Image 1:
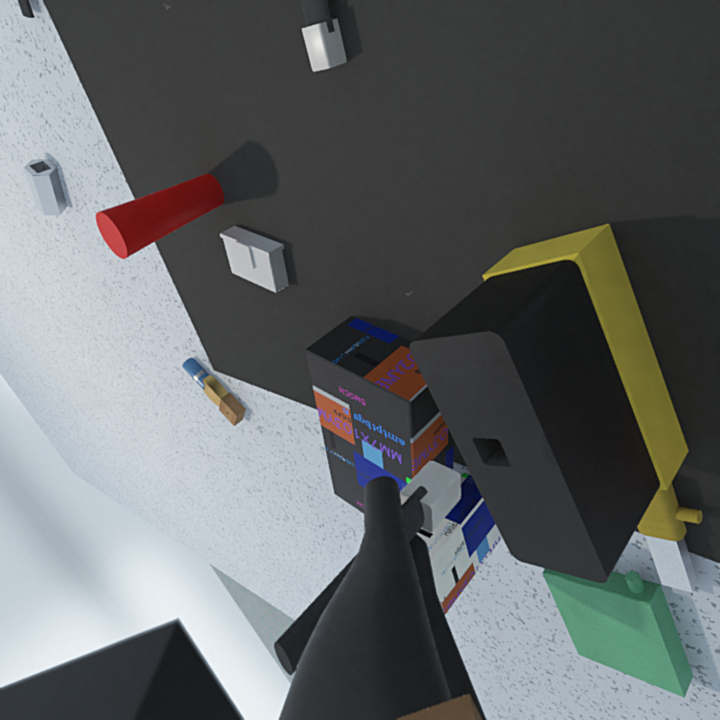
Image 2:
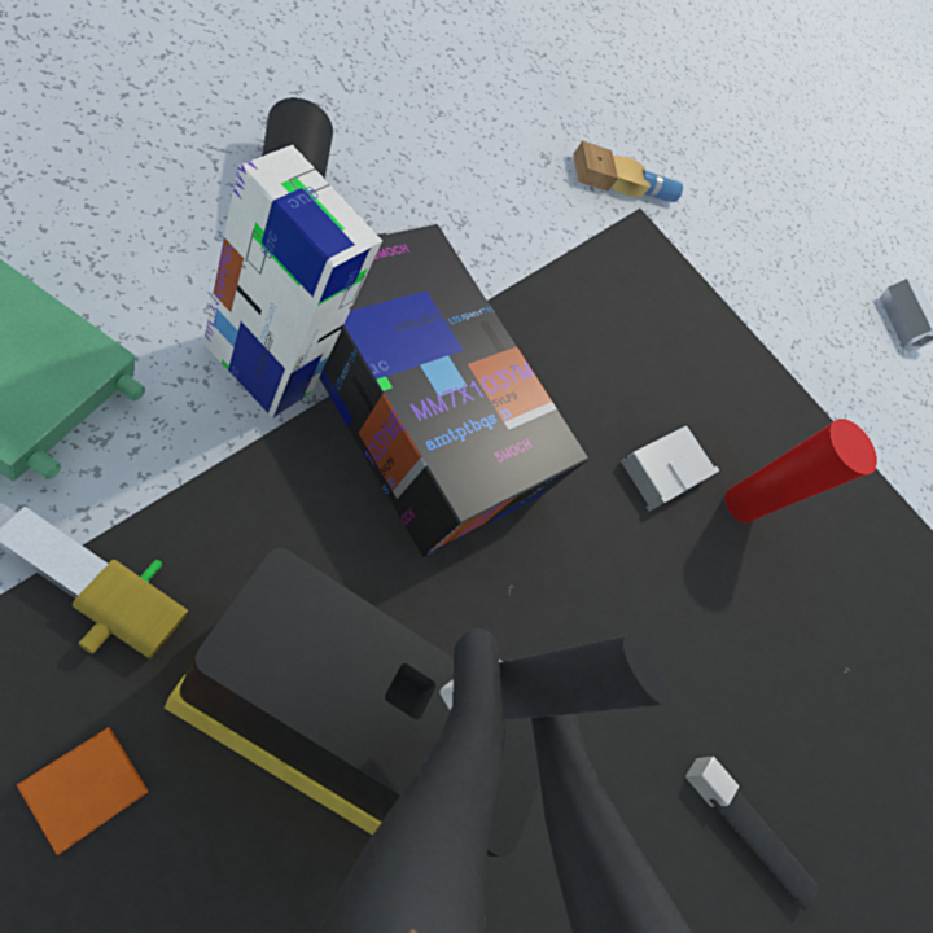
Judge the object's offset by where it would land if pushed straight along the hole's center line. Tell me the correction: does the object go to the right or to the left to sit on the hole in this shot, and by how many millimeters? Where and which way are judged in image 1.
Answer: To the right, 3.9 millimeters

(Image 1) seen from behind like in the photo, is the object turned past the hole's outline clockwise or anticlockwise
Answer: clockwise

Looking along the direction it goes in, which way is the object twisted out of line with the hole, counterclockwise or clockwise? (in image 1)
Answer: It's twisted 24.7° clockwise out of line.

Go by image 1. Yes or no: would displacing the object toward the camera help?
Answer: No

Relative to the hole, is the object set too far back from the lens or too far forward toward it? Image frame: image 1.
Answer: Too far forward toward the lens, 4.3 mm.

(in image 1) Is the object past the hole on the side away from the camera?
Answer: No

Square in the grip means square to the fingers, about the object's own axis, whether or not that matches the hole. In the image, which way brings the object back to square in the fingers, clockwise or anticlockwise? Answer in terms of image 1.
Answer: anticlockwise

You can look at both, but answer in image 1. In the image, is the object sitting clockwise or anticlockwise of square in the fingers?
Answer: clockwise

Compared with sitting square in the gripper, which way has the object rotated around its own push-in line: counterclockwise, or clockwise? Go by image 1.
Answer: It has rotated clockwise, by 24.7 degrees.

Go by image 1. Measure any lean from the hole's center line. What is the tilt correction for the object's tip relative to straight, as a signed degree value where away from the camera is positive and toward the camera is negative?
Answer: -5.0°
